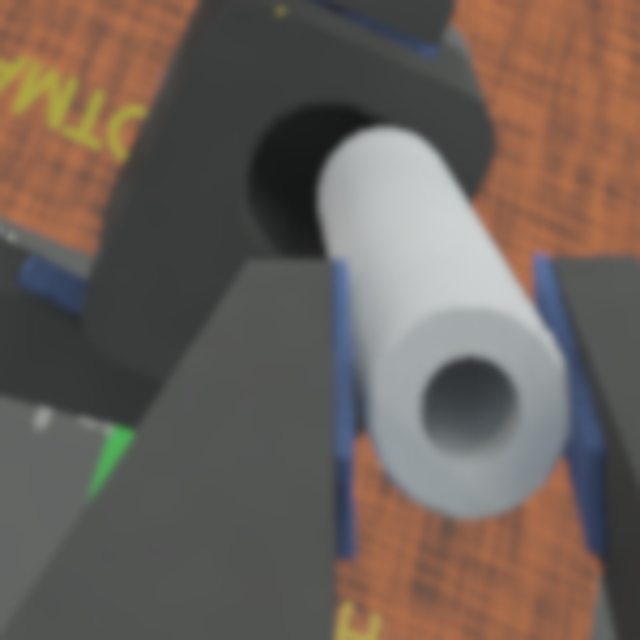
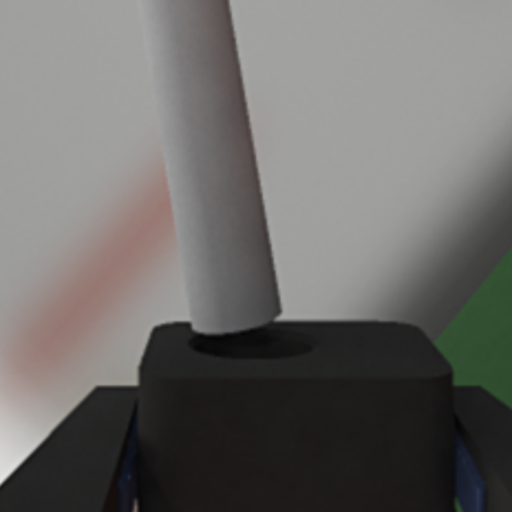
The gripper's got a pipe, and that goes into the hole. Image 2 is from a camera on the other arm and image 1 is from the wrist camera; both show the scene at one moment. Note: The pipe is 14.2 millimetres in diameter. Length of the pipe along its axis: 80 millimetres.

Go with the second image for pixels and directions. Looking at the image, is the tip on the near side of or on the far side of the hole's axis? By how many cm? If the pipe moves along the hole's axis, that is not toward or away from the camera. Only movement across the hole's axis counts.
far side, 0.6 cm
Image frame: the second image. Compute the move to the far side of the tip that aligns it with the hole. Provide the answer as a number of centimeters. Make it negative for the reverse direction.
-0.6
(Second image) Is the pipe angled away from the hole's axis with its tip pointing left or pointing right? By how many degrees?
right, 9.7 degrees
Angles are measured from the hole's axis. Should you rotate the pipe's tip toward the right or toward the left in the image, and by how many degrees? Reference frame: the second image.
Toward the left, 9.7°
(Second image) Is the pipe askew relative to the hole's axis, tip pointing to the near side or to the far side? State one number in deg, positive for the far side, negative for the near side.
3.5
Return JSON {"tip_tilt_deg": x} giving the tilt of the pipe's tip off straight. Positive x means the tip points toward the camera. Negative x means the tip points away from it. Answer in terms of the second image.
{"tip_tilt_deg": -3.5}
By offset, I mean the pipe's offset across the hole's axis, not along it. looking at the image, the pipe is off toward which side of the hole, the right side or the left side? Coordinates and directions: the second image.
the left side
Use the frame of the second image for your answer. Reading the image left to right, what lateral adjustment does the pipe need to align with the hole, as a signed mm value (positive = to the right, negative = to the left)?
+2 mm
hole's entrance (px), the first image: (327, 189)
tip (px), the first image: (384, 197)
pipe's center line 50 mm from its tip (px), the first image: (428, 305)
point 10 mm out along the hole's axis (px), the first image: (330, 223)
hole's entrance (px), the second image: (253, 342)
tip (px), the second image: (237, 318)
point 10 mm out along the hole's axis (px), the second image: (253, 273)
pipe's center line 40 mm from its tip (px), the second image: (193, 61)
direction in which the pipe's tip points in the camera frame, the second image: [0.17, 0.98, -0.05]
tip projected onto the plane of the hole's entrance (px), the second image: (237, 334)
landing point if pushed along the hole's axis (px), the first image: (383, 189)
